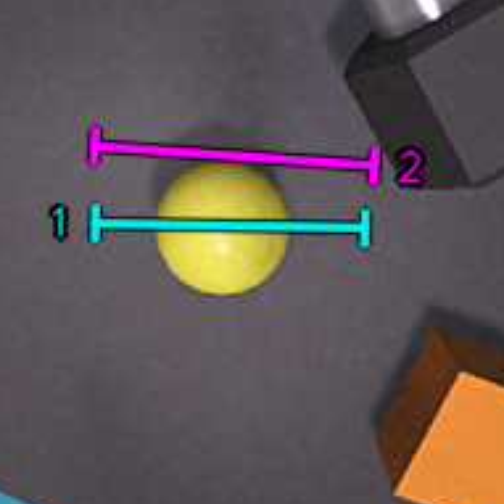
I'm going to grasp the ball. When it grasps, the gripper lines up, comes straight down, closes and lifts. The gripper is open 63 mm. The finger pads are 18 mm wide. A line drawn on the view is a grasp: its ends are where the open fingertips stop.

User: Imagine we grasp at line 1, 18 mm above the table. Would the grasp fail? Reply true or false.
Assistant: false
